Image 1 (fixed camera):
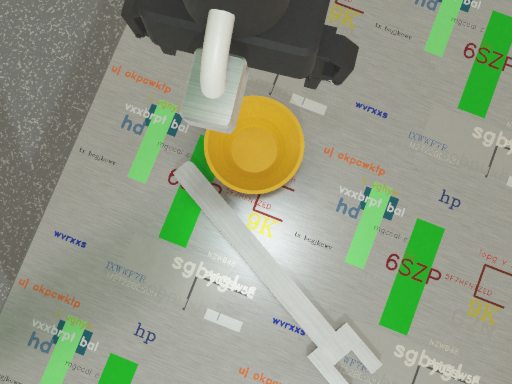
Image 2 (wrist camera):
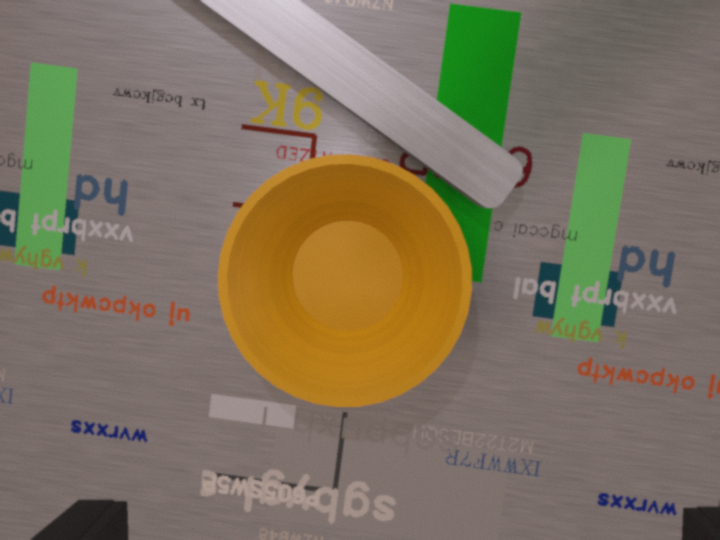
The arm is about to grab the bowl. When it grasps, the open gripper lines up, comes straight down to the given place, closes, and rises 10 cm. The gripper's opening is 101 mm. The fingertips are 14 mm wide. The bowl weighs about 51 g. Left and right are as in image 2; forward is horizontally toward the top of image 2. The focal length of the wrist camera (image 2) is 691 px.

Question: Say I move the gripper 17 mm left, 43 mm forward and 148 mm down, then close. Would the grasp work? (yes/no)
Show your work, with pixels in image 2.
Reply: Open fingertips: (219, 252) and (476, 252)
Their height above the table: 14 mm
Way in: clear.
The fingers overlap it by 16 mm from their tips.
Width at the pads: 93 mm
Once gripped, the pads press on it about 10° from head-on.
Weight: about 51 g
Center of mass: (346, 278), 10 mm horizontally from the middle of where it's gripped
The pads can hold that.
Answer: yes

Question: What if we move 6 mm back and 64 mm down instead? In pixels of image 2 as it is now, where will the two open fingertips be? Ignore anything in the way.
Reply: (213, 447) and (579, 450)

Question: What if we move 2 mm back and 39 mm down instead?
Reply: (188, 466) and (609, 470)

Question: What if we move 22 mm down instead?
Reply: (167, 489) and (638, 494)
